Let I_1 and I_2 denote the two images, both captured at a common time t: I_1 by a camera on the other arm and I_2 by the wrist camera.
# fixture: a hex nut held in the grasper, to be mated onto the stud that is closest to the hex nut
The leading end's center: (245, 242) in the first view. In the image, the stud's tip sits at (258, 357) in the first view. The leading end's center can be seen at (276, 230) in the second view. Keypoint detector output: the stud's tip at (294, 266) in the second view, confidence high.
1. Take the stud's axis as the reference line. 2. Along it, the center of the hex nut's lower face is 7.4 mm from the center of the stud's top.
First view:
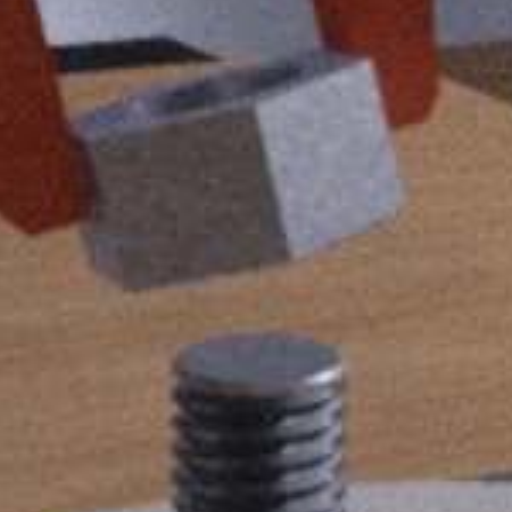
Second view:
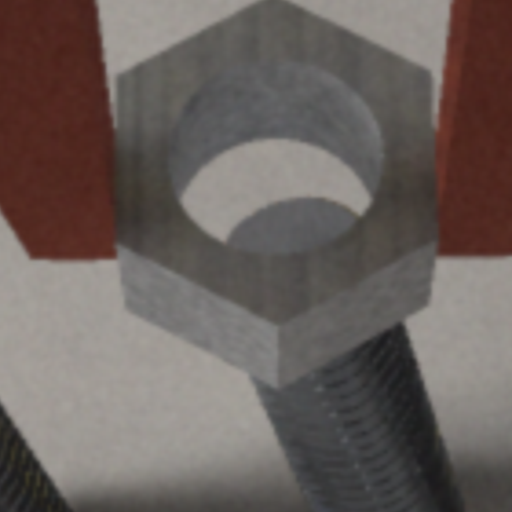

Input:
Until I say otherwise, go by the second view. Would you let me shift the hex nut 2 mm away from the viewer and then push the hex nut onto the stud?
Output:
Not yet. Tilt the hex nut's top 9 degrees to the left and 11 degrees away from the viewer, pivoting on its leading end. Then make that move, and push it straight on.
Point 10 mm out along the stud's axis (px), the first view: (258, 210)
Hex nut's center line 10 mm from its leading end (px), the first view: (208, 95)
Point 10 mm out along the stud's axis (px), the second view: (261, 184)
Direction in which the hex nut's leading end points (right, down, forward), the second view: [-0.01, 0.29, 0.96]
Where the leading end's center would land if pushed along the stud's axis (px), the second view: (299, 289)
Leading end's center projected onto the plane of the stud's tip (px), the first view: (245, 350)
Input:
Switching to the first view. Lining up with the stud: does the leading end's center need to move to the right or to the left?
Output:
Right
